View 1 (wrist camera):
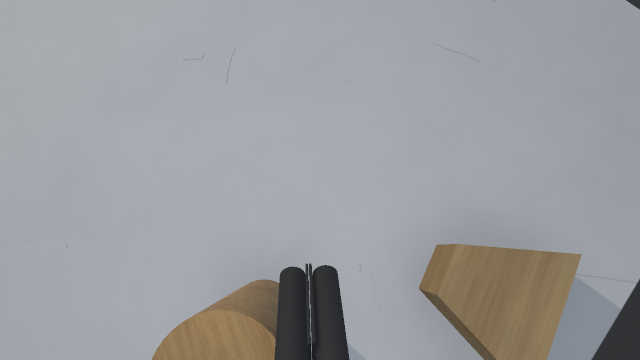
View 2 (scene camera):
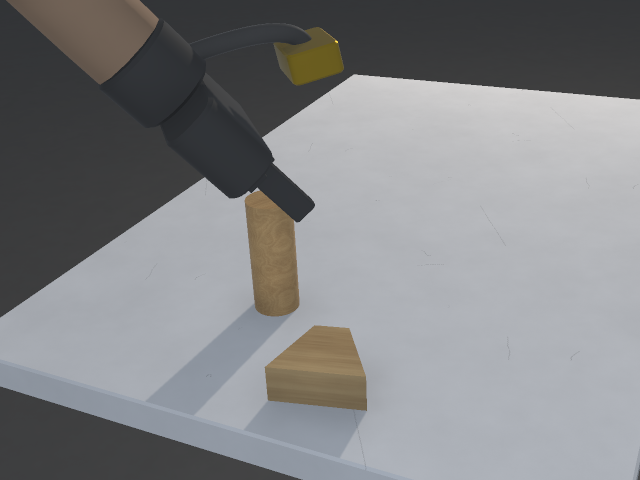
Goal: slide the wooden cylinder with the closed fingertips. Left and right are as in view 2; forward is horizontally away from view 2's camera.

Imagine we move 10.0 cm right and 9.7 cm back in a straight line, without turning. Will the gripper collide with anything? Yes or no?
No
